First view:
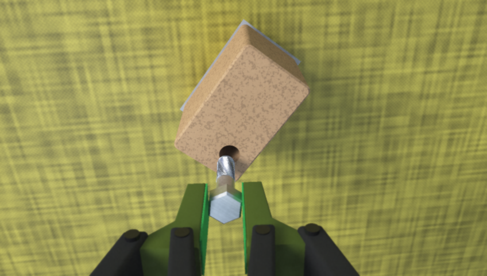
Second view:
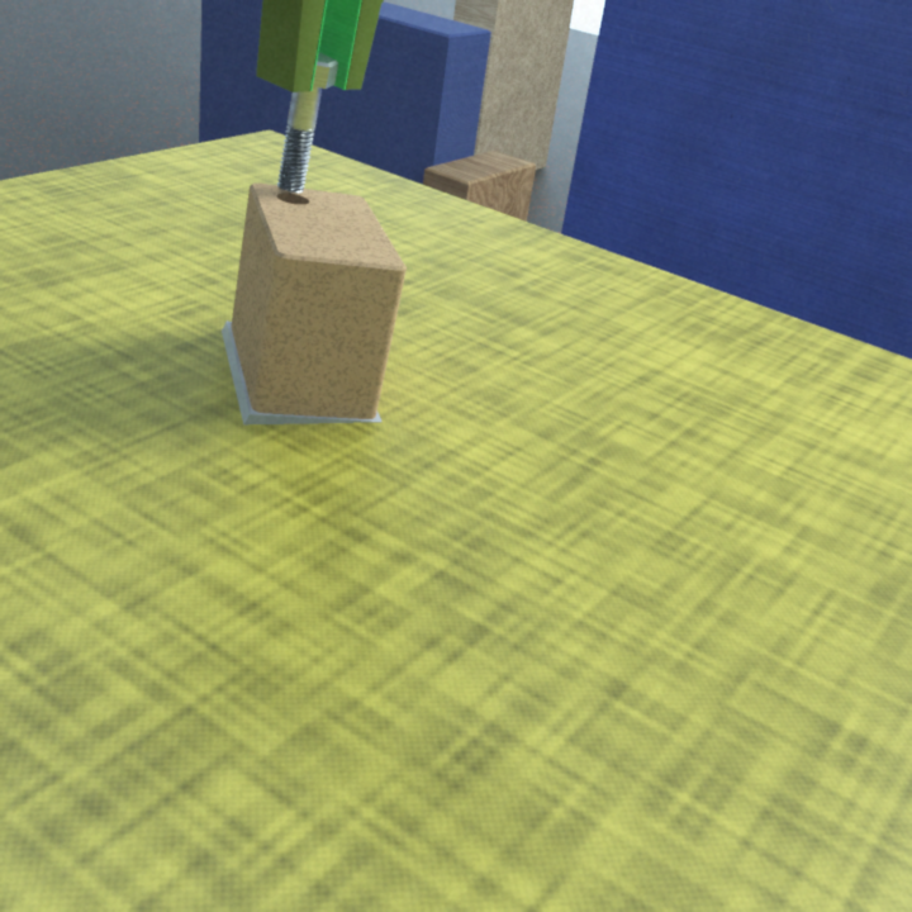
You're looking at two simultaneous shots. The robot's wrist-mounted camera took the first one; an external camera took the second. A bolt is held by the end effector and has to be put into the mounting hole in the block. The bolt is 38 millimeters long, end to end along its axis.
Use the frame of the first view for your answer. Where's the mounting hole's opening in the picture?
(229, 154)
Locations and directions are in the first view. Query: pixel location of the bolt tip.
(225, 162)
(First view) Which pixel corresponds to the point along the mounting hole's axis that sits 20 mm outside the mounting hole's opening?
(229, 177)
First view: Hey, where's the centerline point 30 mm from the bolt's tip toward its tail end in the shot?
(225, 198)
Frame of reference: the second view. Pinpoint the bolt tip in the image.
(290, 188)
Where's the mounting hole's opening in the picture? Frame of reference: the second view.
(293, 198)
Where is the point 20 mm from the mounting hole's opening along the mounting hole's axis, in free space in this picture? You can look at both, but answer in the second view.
(303, 129)
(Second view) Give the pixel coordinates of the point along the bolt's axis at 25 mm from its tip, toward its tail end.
(305, 102)
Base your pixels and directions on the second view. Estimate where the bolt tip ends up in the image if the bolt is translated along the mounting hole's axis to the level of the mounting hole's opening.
(289, 194)
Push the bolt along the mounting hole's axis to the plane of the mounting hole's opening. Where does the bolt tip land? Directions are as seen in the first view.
(226, 161)
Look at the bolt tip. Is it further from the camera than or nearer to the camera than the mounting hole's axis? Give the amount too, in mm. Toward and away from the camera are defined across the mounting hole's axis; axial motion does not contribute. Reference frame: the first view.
Further, 3 mm
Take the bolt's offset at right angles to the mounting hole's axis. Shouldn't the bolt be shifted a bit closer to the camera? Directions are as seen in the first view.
Yes
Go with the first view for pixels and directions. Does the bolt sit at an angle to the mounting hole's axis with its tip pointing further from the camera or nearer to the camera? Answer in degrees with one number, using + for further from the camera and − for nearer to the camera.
2
